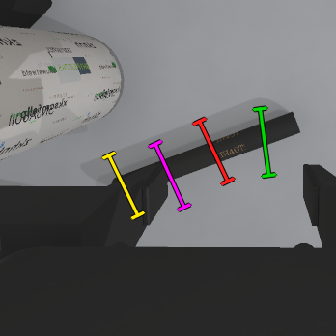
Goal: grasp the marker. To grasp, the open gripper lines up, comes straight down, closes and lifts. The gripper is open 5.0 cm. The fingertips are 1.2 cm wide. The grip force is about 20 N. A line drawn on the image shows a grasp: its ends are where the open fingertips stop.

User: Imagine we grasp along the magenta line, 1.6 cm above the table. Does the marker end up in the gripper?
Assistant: No
